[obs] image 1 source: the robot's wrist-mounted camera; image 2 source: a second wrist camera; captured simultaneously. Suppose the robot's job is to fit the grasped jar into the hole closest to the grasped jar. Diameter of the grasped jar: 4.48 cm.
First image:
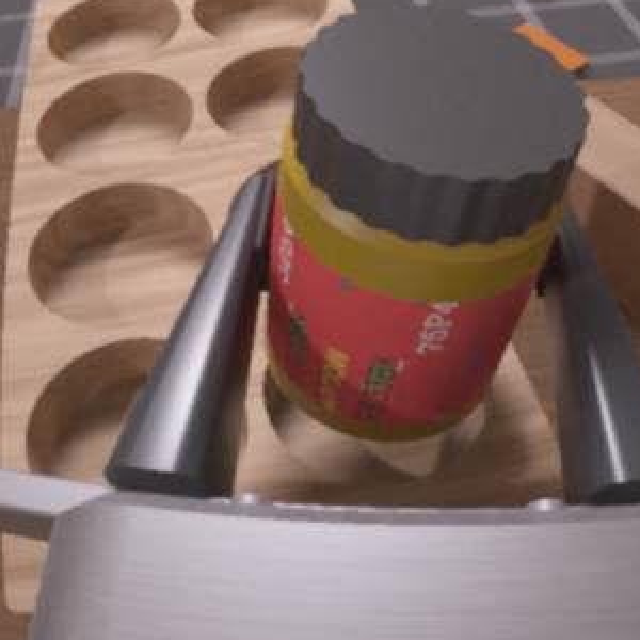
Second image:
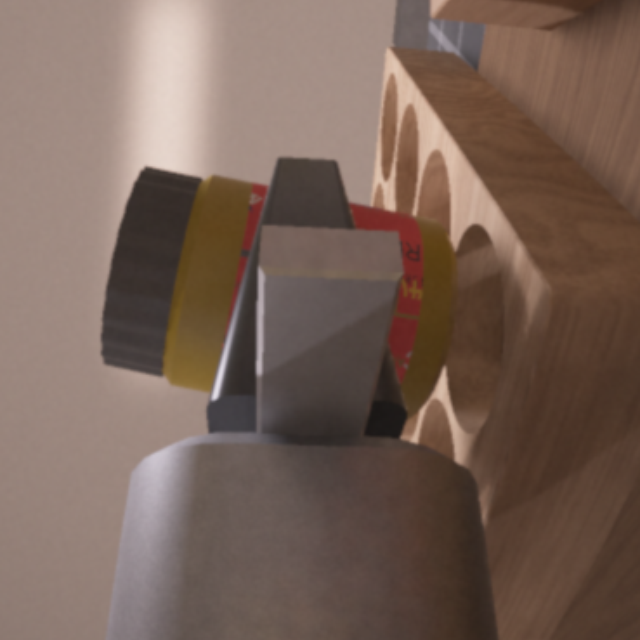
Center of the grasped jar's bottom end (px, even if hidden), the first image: (379, 348)
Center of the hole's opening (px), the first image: (376, 382)
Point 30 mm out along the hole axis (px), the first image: (374, 292)
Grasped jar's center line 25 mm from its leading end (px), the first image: (401, 263)
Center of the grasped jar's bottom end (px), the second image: (422, 321)
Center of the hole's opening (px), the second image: (469, 328)
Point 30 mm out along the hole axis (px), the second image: (333, 325)
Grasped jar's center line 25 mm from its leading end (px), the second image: (309, 302)
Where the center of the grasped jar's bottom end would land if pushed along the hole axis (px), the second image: (469, 322)
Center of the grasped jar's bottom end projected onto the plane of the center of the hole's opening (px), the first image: (379, 378)
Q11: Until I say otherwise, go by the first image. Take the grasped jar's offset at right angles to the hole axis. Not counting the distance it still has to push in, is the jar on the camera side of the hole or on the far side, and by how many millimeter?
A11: On the far side, 1.1 mm.
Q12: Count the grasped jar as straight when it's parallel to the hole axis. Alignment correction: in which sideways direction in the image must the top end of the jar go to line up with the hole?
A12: Left
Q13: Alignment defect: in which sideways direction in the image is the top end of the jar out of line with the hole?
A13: Right
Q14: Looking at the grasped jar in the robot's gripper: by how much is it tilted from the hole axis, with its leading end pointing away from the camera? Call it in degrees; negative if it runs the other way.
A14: -2
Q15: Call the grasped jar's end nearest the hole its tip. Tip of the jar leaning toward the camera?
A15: Yes
